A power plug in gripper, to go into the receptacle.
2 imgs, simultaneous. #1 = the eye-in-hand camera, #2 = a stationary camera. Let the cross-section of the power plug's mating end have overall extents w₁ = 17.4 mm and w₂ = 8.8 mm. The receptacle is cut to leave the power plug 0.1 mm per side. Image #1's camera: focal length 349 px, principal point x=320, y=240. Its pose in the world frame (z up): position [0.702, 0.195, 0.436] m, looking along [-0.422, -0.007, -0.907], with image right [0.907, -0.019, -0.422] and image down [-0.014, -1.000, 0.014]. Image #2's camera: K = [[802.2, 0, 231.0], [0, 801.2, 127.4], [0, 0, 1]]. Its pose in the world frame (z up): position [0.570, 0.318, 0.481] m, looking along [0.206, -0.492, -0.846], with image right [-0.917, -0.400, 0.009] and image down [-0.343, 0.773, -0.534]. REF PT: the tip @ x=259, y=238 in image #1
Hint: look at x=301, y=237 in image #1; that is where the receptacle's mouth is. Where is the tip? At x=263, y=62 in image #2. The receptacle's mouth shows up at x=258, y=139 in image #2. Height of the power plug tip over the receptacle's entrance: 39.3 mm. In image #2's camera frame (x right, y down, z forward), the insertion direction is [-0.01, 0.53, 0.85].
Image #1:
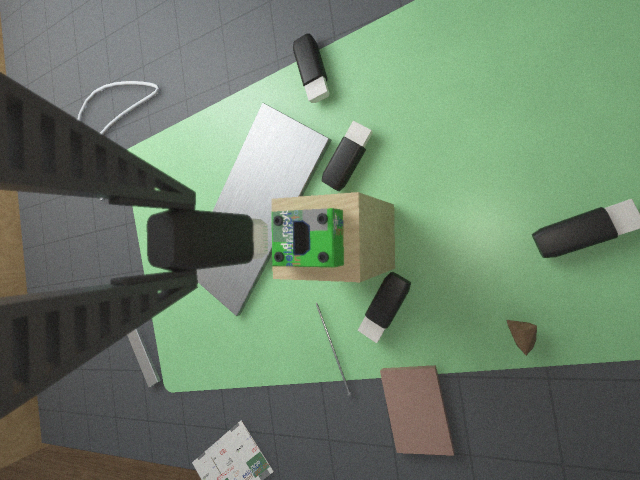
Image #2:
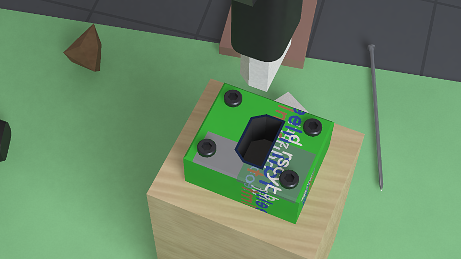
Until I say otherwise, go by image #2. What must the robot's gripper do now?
It's lined up and straight, so slide it straight in.

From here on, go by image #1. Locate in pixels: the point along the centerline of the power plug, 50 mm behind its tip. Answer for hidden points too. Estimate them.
x=168, y=240

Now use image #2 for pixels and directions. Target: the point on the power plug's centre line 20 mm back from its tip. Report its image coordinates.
x=267, y=14

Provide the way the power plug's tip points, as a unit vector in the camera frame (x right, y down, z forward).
[-0.01, 0.53, 0.85]

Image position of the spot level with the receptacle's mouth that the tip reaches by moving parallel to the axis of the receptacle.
x=258, y=138

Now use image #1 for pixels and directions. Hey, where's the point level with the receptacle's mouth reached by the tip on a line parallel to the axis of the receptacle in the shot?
x=301, y=238
